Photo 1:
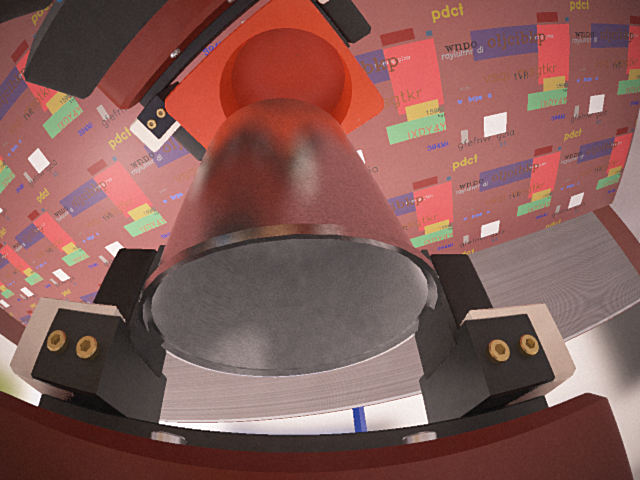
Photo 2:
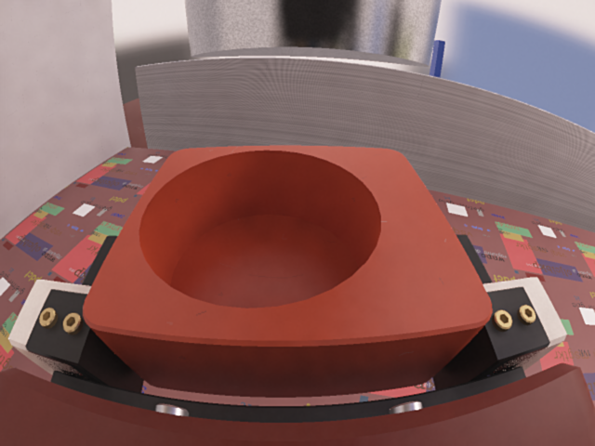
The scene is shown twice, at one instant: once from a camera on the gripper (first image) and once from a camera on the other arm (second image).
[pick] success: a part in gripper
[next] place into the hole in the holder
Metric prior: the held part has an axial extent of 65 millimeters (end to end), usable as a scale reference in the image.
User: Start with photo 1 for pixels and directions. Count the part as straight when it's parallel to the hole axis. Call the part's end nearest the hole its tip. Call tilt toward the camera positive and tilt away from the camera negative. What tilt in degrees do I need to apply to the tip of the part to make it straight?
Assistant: -6°
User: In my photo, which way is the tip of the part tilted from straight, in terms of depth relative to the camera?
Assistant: Toward the camera
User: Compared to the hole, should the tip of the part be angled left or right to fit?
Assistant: Right.
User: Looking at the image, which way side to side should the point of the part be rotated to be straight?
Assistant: Right
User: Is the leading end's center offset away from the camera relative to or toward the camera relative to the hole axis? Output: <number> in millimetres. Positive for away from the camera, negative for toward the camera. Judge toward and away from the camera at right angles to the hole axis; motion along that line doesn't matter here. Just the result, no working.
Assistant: 18
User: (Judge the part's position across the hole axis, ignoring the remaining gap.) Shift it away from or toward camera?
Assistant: Toward
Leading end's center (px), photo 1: [279, 164]
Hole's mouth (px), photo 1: [285, 93]
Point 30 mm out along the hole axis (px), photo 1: [280, 116]
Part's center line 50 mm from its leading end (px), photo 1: [288, 281]
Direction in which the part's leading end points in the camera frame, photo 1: [-0.13, -0.75, 0.64]
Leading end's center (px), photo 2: [310, 54]
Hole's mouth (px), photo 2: [258, 203]
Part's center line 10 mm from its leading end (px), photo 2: [312, 12]
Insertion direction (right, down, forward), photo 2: [-0.02, 0.77, 0.64]
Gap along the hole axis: 32 mm
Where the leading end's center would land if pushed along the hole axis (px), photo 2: [305, 174]
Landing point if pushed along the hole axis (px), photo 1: [283, 130]
